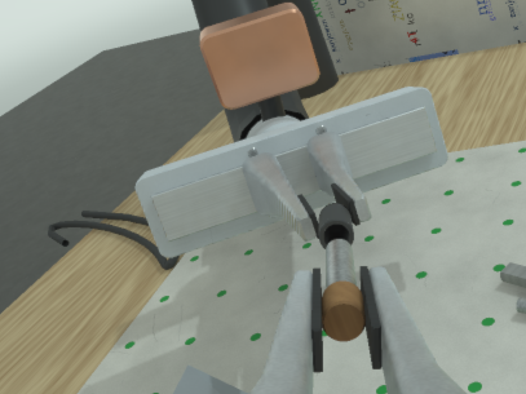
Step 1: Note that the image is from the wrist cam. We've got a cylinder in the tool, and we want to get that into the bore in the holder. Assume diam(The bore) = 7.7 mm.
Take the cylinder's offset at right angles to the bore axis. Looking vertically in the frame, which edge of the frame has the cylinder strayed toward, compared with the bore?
The top edge

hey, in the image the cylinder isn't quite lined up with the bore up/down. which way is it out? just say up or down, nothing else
up

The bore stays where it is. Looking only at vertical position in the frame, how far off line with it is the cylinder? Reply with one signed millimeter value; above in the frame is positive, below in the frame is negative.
+1.7 mm

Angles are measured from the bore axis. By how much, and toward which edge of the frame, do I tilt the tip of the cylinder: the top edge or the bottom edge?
3° toward the bottom edge

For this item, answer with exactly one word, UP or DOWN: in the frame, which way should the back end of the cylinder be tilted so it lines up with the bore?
UP

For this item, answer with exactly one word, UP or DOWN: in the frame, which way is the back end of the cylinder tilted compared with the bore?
DOWN
